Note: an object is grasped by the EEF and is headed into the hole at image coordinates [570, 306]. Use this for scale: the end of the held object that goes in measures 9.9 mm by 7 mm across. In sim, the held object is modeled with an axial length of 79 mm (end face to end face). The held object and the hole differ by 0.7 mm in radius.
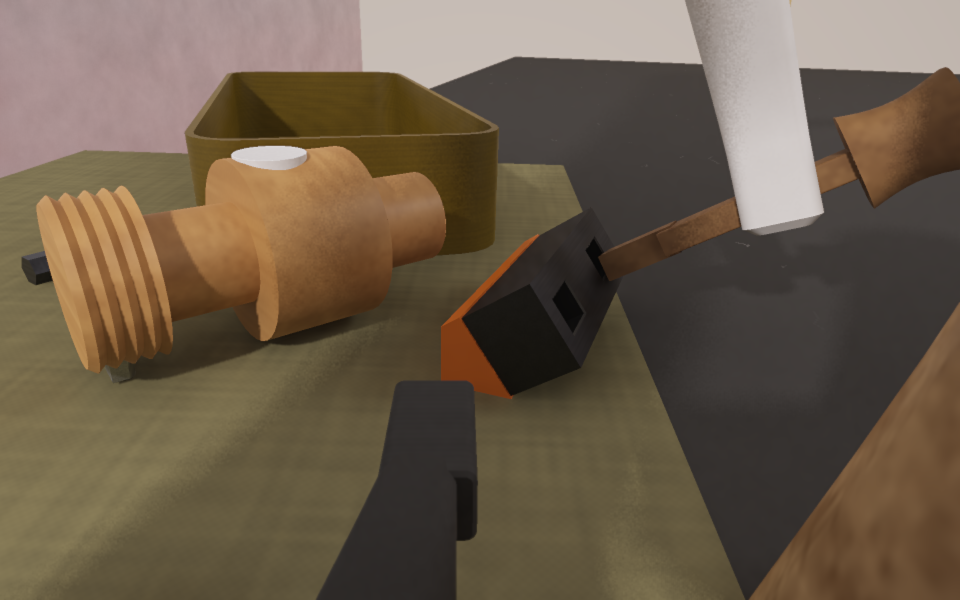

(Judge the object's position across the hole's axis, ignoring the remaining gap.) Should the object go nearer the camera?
Yes
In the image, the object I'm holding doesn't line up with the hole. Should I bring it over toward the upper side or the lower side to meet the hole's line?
lower
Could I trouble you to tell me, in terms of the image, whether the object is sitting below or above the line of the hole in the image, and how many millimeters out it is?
Above, 4.9 mm
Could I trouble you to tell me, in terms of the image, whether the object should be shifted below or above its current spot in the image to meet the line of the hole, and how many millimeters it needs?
Below, 4.9 mm
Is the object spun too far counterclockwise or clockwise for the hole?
Clockwise
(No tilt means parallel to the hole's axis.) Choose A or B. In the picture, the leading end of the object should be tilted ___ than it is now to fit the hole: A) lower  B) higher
A
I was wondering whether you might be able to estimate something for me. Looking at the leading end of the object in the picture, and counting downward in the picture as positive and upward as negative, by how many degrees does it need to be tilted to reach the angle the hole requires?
+3.0°
